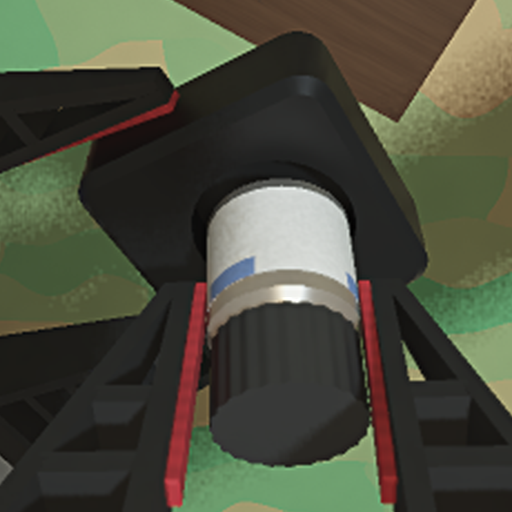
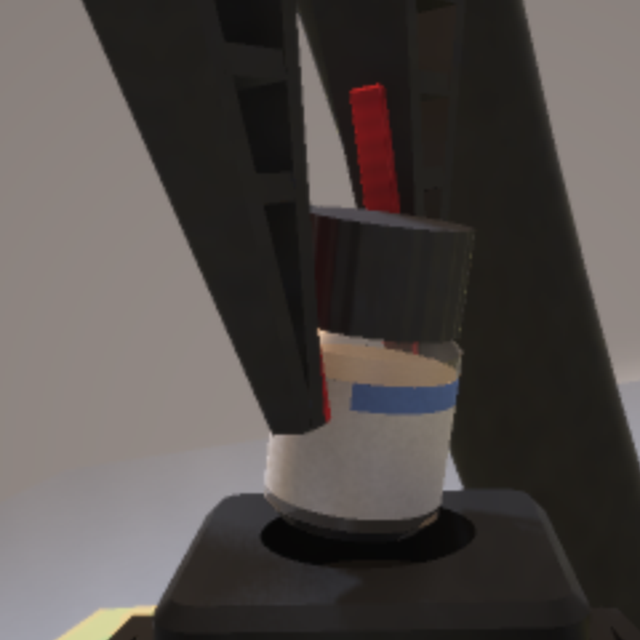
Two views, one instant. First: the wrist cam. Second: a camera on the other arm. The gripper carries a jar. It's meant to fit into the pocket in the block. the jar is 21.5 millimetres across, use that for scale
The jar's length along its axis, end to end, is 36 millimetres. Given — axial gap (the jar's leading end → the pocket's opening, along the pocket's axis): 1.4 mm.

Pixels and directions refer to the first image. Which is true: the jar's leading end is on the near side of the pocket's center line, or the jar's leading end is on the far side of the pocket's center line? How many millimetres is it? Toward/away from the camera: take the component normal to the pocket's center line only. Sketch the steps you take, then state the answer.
The first image: leading end at (277, 219), pocket at (273, 228)
The second image: leading end at (350, 515), pocket at (368, 530)
Let g be the gap along the axis, d the offset away from the first image's camera, and s the offset to the right in the first image
s ≈ 0.6 mm
In the first image it looks -1.3 mm out along the axis: 0.63 g + 0.78 d = -1.3
In the second image it looks 1.9 mm out along the axis: 0.95 g - 0.16 d + 0.28 s = 1.9
Solving: g = 1.4 mm, d = -2.8 mm
Final answer: 2.8 mm to the near side
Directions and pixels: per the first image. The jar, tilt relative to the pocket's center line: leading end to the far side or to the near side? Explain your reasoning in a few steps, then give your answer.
If it were straight, the jar would be seen about 39° from end-on
It's seen about 47° from end-on
Its back end leans 47 - 39 = 8° to the far side, so its leading end points to the near side
Final answer: near side
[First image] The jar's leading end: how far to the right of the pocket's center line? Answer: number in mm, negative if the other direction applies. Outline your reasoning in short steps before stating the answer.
Leading end at (277, 219), pocket at (273, 228)
Gap along the axis ≈ 1.4 mm
Pushed straight in, it lands at (277, 214)
Its miss has a component of 3.8 px right
Scale that way ≈ 6.35 px/mm
Offset = 3.8 / 6.35 = 0.6 mm
Final answer: +0.6
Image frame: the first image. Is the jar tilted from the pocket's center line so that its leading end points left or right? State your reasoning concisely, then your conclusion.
Leading end at (277, 219)
30 mm back along its center line: (287, 387)
If it were straight, that would be at (280, 366)
The difference has a component of 6.8 px right
At about 7.76 px/mm, that's 6.8 / 7.76 = 0.9 mm
Its back end leans asin(0.9 / 30) = 2° that way, so its leading end points left
Final answer: left
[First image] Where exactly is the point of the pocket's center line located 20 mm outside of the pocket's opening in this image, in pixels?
(275, 318)
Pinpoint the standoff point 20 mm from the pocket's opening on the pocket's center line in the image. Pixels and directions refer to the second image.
(364, 367)
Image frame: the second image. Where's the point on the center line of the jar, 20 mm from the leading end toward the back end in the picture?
(369, 355)
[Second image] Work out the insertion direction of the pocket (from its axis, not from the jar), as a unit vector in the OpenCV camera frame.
[0.02, 0.96, 0.27]
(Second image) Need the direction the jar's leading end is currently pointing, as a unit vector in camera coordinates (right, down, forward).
[-0.12, 0.95, 0.30]
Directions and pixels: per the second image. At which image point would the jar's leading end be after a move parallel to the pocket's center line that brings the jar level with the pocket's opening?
(350, 526)
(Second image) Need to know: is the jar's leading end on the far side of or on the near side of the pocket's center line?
far side
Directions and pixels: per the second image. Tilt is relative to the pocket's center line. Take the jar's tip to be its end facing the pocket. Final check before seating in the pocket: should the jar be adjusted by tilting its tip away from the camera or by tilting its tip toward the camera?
It should be adjusted by tilting its tip 3° toward the camera.
